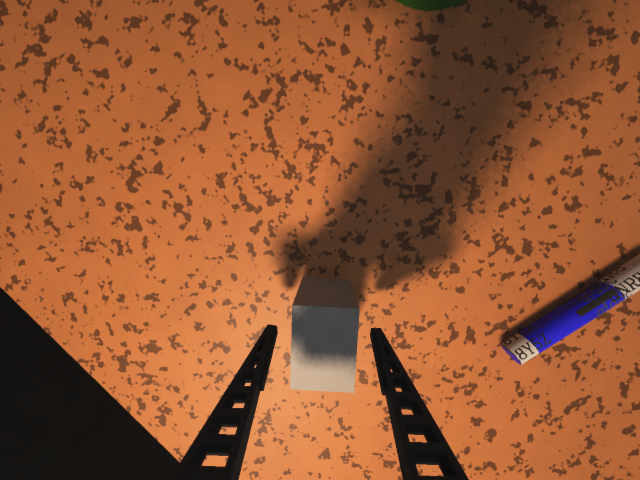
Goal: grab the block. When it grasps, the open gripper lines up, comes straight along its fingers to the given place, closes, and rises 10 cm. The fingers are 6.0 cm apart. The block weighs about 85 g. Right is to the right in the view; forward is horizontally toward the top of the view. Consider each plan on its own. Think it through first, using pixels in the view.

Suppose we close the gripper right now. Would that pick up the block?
Open fingertips: (277, 328) and (370, 331)
Their height above the table: 3.0 cm
Way in: clear.
The fingers overlap it by 2.6 cm from their tips.
Width at the pads: 3.5 cm
Once gripped, the pads press on it head-on.
Weight: about 85 g
Center of mass: (324, 325)
The pads can hold that.
Answer: Yes.

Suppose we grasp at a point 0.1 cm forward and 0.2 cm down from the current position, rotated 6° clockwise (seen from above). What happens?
Open fingertips: (278, 322) and (368, 333)
Their height above the table: 2.9 cm
Way in: clear.
The fingers overlap it by 2.8 cm from their tips.
Width at the pads: 3.6 cm
Once gripped, the pads press on it head-on.
Weight: about 85 g
Center of mass: (324, 325)
The pads can hold that.
Answer: It's held firmly, and lifts cleanly.

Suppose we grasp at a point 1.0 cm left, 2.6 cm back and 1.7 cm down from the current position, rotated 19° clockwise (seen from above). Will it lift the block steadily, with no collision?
Open fingertips: (271, 338) and (348, 365)
Their height above the table: 1.4 cm
Way in: clear.
The fingers overlap it by 0.6 cm from their tips.
They meet a corner or a slope.
That's too steep for friction to hold.
Answer: No

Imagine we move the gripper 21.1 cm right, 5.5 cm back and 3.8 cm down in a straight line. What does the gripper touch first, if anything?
Path of the gripper's tip: (323, 329) to (580, 372)
Height above the table: 3.0 cm to -0.8 cm
After 1.3 cm, a finger hits the block at (291, 376).
Answer: The block

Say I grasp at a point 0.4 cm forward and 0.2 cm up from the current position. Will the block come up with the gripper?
Open fingertips: (277, 323) and (371, 326)
Their height above the table: 3.3 cm
Way in: clear.
The fingers overlap it by 2.3 cm from their tips.
Width at the pads: 3.5 cm
Once gripped, the pads press on it head-on.
Weight: about 85 g
Center of mass: (324, 325)
The pads can hold that.
Answer: Yes
